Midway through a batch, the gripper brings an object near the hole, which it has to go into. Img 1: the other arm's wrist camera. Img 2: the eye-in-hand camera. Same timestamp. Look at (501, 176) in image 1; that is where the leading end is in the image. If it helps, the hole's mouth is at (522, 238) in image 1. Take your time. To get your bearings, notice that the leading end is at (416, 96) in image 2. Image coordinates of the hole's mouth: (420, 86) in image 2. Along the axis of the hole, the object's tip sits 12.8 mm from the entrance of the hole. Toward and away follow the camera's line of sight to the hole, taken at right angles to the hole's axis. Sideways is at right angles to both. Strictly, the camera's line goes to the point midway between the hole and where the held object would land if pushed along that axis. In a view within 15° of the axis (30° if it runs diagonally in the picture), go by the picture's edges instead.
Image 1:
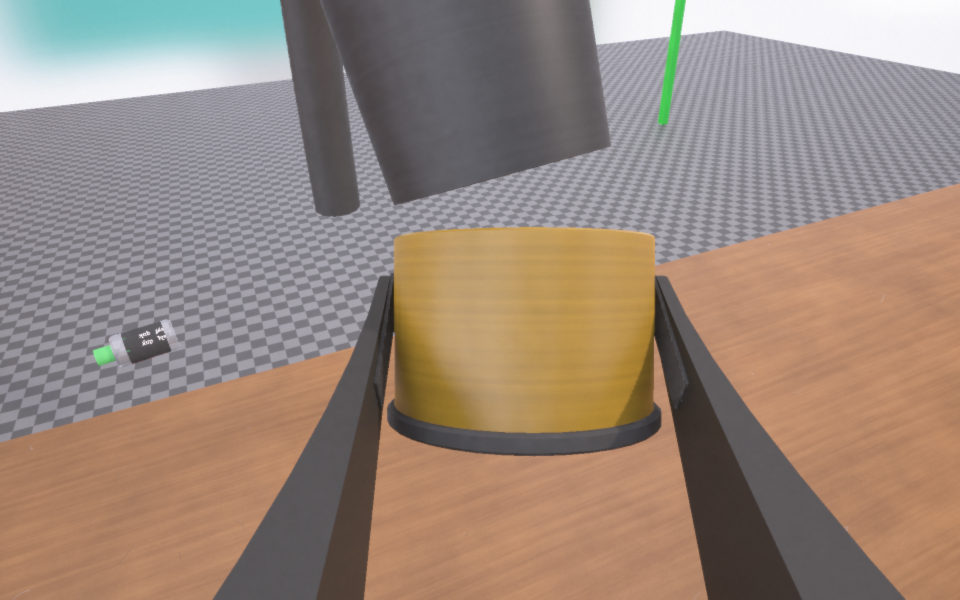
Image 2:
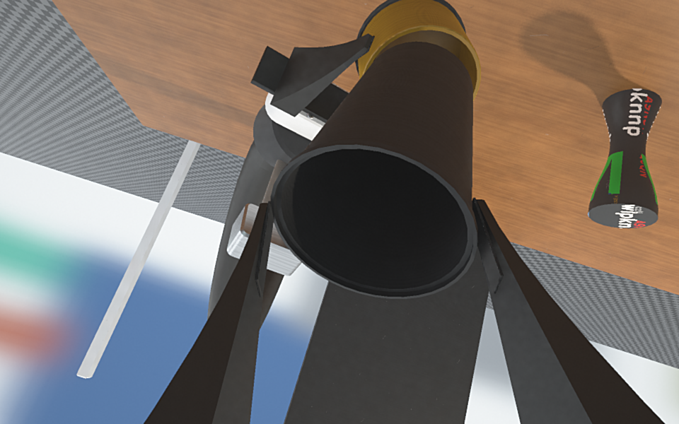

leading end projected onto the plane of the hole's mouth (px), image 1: (500, 238)
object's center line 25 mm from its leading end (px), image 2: (404, 128)
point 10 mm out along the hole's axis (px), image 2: (423, 98)
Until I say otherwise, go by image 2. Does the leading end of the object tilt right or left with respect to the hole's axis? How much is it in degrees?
16° right
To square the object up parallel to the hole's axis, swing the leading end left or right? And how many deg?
16° left
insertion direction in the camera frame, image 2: [-0.01, -0.70, 0.72]
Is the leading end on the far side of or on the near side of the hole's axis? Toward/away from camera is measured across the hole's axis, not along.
near side
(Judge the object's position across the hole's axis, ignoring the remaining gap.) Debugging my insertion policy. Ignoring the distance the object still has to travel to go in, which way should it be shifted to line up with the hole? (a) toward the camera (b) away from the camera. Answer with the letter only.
b
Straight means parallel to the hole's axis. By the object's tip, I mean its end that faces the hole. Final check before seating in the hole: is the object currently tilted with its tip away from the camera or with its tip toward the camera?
It is tilted with its tip 7° away from the camera.
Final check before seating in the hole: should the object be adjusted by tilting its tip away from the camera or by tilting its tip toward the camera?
It should be adjusted by tilting its tip 7° toward the camera.
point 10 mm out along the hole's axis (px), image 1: (522, 190)
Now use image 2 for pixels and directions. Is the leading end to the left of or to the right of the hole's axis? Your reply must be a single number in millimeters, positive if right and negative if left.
-2.8
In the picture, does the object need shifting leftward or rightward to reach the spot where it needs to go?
It needs shifting rightward.
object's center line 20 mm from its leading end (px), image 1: (475, 77)
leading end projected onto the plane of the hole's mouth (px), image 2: (412, 82)
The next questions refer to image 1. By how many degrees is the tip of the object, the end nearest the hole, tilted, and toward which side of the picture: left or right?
14° to the right
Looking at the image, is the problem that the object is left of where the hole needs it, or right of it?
It's left of it.
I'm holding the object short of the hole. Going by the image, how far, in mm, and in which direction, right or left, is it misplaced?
4.4 mm, left
